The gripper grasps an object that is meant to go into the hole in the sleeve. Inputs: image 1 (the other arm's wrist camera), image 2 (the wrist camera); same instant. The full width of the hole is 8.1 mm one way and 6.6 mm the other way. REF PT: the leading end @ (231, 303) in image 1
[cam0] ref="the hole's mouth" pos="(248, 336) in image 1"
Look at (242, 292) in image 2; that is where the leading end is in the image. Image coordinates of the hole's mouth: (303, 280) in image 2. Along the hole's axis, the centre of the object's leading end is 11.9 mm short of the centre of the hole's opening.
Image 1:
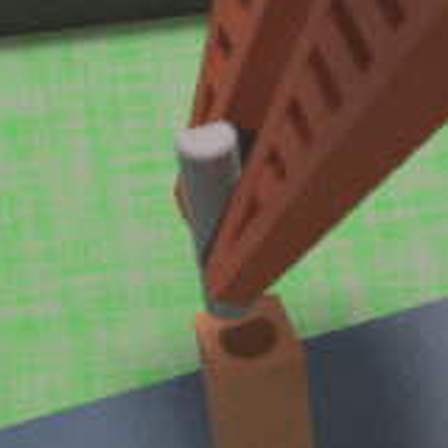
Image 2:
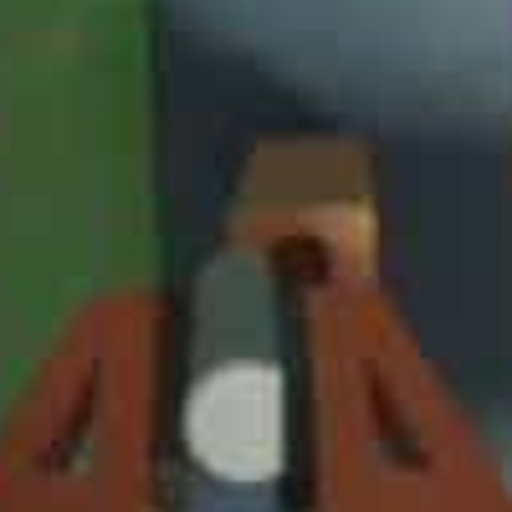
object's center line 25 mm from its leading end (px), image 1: (204, 139)
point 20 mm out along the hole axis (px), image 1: (234, 228)
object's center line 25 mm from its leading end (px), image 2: (245, 419)
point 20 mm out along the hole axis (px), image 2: (294, 361)
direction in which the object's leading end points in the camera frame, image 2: [0.00, -0.03, 1.00]
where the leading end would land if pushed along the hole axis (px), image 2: (252, 251)
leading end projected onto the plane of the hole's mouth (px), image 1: (239, 364)

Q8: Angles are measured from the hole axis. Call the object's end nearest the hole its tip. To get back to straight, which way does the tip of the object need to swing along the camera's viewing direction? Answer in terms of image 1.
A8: Away from the camera

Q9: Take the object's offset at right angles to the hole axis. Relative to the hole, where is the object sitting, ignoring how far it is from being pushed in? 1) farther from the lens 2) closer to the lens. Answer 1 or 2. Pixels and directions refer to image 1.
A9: 2

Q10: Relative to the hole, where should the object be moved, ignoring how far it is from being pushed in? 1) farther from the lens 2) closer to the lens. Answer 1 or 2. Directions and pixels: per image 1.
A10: 1

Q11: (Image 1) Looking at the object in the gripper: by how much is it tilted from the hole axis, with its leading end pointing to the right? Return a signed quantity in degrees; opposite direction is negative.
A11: +1

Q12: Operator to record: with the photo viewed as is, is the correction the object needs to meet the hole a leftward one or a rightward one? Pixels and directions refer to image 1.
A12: Rightward

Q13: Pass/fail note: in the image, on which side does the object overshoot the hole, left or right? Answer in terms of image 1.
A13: Left

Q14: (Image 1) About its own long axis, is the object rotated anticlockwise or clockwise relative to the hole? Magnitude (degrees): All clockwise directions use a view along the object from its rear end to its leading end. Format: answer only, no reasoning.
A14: clockwise, 2 degrees

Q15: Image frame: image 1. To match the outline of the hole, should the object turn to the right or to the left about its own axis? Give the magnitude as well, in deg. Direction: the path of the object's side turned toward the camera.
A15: right, 2 degrees
